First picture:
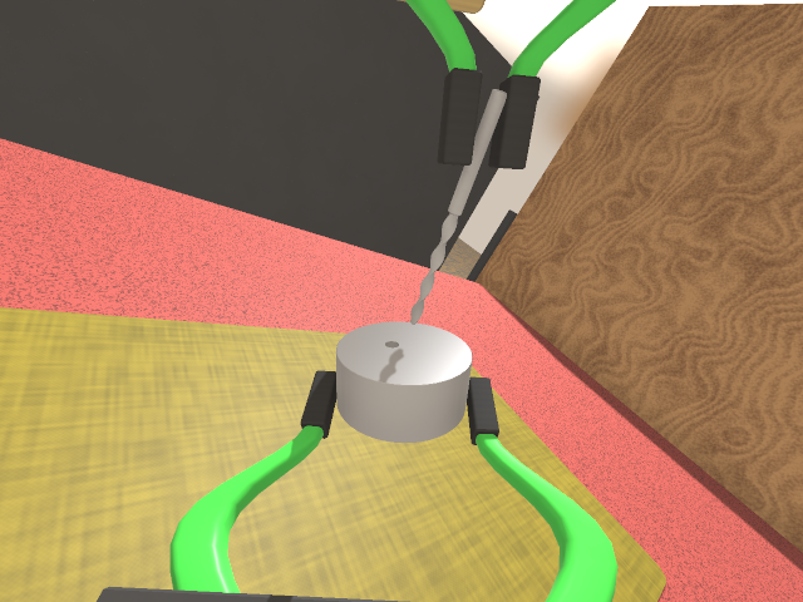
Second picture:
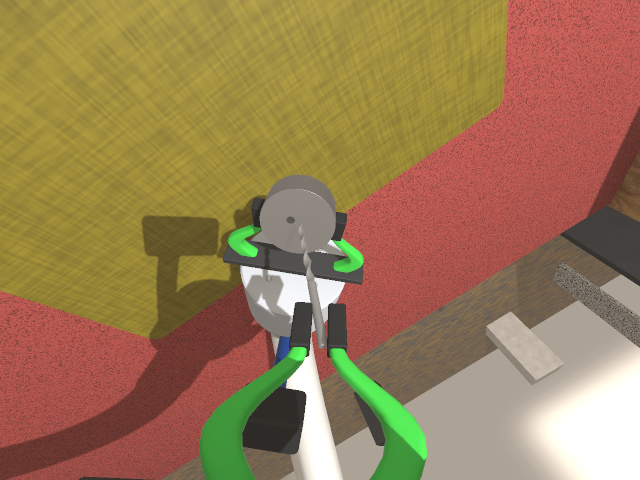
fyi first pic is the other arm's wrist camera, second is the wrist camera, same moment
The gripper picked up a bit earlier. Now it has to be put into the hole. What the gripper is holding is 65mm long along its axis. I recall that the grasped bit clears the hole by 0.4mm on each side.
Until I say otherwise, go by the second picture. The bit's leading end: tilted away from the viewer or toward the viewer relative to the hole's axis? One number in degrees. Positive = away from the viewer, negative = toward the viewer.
-8
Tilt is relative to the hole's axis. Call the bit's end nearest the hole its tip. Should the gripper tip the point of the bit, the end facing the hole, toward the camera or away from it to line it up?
Away from it
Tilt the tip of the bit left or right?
Right
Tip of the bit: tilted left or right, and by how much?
Left by 15°
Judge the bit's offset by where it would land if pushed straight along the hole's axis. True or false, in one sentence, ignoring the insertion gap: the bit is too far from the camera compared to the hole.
False, it is not too far from the camera.
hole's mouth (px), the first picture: (392, 344)
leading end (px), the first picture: (413, 321)
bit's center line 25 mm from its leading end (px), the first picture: (440, 249)
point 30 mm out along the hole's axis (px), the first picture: (396, 250)
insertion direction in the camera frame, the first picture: [-0.06, 0.94, 0.34]
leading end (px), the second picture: (300, 226)
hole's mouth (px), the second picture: (290, 220)
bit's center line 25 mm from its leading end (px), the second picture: (307, 263)
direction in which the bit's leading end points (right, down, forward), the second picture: [-0.19, -0.73, 0.66]
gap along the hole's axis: 0.7 cm
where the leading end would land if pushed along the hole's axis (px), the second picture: (302, 219)
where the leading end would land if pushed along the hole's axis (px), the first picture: (411, 343)
